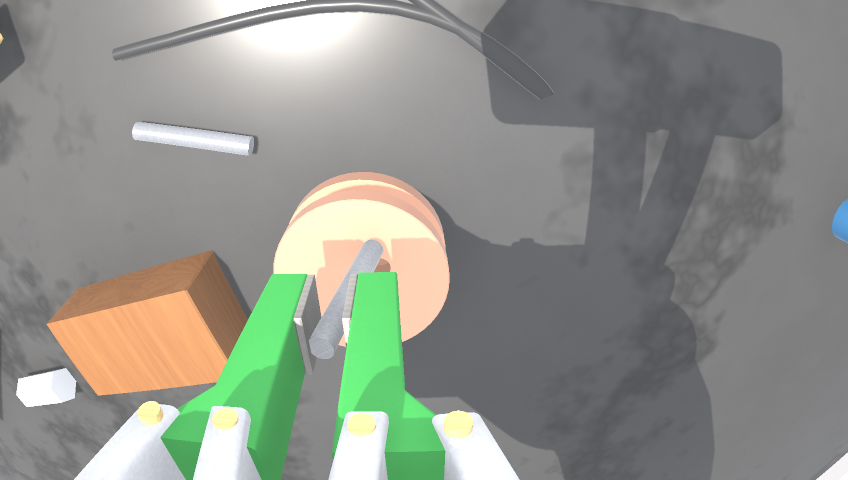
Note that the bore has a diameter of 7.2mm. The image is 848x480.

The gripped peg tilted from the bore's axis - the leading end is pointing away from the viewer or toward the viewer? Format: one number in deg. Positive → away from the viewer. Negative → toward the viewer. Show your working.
Leading end at [372, 249]
30 mm back along its center line: [342, 307]
If it were straight, that would be at [365, 306]
The difference has a component of 4.7 px away from the viewer
At about 3.14 px/mm, that's 4.7 / 3.14 = 1.5 mm
Its tail end leans asin(1.5 / 30) = 3° that way, so its leading end points toward the viewer
Answer: -3
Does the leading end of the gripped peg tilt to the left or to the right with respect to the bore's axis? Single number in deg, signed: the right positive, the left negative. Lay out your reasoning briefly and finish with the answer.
Leading end at [372, 249]
30 mm back along its center line: [342, 307]
If it were straight, that would be at [365, 306]
The difference has a component of 23.6 px to the left
At about 3.92 px/mm, that's 23.6 / 3.92 = 6.0 mm
Its tail end leans asin(6.0 / 30) = 12° that way, so its leading end points to the right
Answer: +12
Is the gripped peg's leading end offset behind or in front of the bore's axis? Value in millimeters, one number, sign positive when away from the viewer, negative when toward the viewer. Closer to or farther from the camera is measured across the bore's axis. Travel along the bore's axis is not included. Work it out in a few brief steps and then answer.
Leading end at [372, 249], bore at [379, 268]
Gap along the axis ≈ 2.0 mm
Pushed straight in, it lands at [373, 245]
Its miss has a component of 21.2 px toward the viewer
Scale that way ≈ 2.73 px/mm
Offset = 21.2 / 2.73 = 7.8 mm
Answer: -7.8
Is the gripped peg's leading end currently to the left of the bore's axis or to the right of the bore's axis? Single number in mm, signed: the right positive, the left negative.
-2.7
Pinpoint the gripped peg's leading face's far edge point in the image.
[372, 258]
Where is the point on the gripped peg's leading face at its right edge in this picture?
[383, 251]
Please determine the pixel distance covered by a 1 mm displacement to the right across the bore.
3.1
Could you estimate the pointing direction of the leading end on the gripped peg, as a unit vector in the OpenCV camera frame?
[0.19, -0.48, 0.85]
